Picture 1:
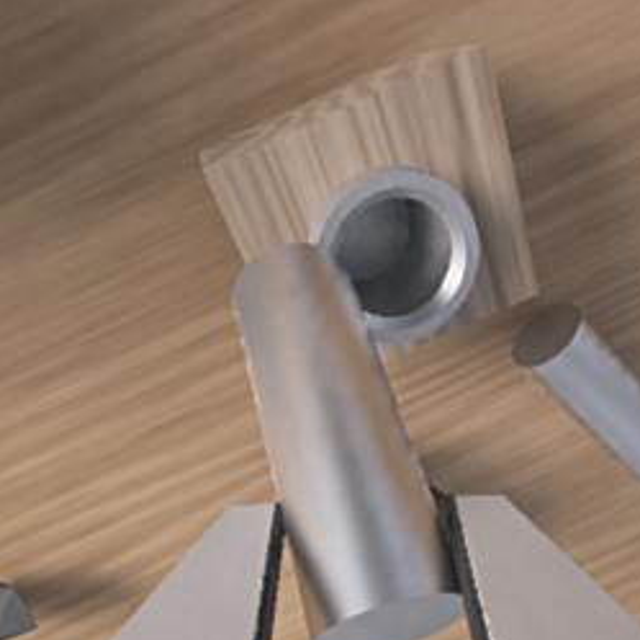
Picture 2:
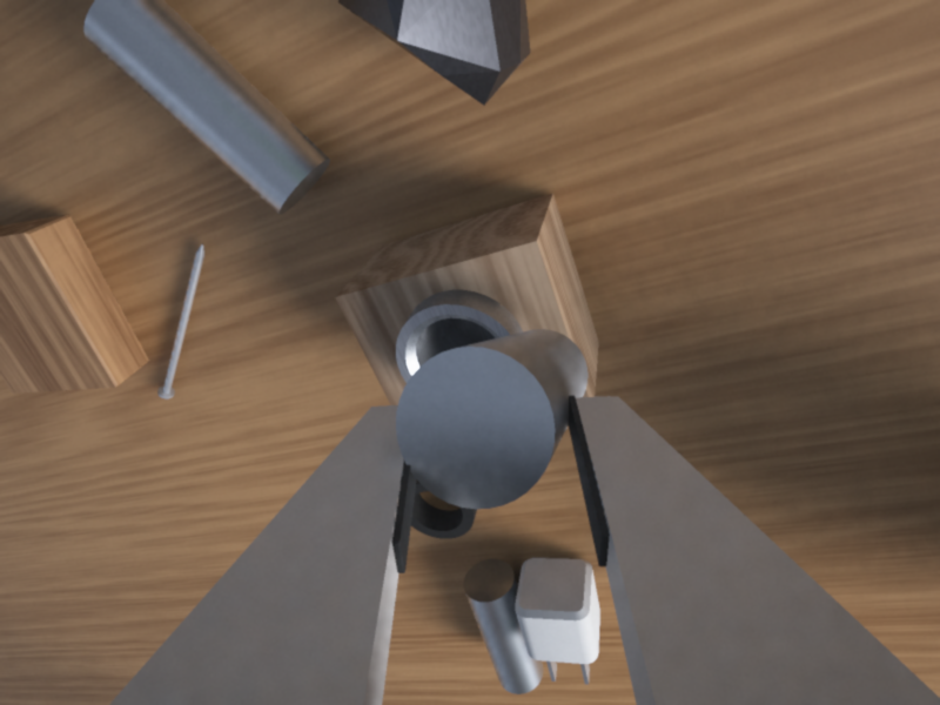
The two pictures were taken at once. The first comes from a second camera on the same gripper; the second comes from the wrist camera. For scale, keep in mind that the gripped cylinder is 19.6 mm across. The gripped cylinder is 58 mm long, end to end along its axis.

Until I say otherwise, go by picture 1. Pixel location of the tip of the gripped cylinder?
[291, 291]

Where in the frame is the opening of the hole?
[398, 262]

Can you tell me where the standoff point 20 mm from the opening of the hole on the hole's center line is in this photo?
[436, 296]

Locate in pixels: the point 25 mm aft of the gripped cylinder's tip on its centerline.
[327, 411]

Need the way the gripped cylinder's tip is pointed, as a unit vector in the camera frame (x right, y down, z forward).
[-0.24, -0.82, 0.52]

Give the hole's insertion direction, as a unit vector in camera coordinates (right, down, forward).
[-0.20, -0.49, 0.85]

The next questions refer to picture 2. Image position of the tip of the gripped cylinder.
[541, 374]

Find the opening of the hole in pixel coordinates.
[457, 362]

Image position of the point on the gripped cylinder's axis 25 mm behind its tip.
[520, 391]

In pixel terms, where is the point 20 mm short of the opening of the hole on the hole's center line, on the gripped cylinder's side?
[434, 415]

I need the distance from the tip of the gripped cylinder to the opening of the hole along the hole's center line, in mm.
4.6

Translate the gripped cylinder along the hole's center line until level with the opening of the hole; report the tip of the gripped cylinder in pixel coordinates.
[543, 363]

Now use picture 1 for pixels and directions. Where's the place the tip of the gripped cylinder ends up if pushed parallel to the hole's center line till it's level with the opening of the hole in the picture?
[287, 283]

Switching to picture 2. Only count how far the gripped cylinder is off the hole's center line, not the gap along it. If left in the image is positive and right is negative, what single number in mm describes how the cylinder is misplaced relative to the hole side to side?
-18.3 mm

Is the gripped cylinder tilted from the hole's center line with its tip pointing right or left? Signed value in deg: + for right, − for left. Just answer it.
9.8

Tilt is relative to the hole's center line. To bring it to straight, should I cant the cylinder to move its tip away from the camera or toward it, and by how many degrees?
Tip toward the camera, 25.3°

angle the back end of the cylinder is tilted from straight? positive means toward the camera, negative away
+25.3°

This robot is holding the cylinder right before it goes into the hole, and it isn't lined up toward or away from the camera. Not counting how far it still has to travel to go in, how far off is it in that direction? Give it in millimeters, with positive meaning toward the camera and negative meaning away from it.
+7.1 mm

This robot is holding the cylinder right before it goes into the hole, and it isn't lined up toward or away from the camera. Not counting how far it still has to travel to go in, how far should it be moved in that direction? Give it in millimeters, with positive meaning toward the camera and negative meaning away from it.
-7.1 mm

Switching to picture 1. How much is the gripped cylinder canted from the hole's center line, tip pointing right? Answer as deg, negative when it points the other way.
-3.7

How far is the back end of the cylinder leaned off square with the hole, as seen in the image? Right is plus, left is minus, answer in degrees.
3.7°

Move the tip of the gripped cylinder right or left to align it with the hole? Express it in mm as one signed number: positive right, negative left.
19.5

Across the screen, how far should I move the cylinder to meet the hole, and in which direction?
19.5 mm to the right
